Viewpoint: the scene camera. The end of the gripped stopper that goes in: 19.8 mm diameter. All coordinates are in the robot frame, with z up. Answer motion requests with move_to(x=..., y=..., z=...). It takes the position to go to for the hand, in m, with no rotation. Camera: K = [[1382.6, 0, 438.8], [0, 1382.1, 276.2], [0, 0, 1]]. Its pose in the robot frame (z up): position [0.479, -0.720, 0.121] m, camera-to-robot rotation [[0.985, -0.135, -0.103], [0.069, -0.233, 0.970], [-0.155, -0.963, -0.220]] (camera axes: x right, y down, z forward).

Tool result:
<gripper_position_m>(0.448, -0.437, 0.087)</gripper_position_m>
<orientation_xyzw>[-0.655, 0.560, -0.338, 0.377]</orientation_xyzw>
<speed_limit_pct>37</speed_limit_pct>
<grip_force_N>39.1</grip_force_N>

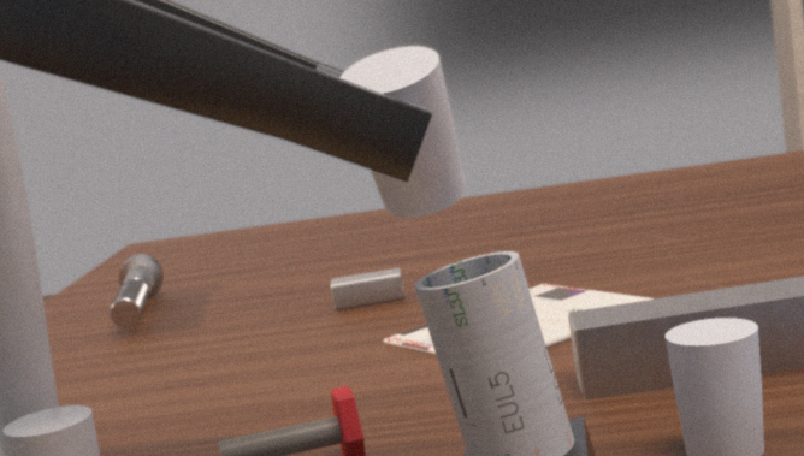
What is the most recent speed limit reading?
37%

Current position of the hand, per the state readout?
(0.448, -0.437, 0.087)

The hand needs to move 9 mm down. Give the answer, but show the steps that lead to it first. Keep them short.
Now at (0.448, -0.437, 0.087)
Move by (0.000, 0.000, -0.009)
x: 0.448 + 0.000 = 0.448
y: -0.437 + 0.000 = -0.437
z: 0.087 - 0.009 = 0.078
=> move_to(x=0.448, y=-0.437, z=0.078)
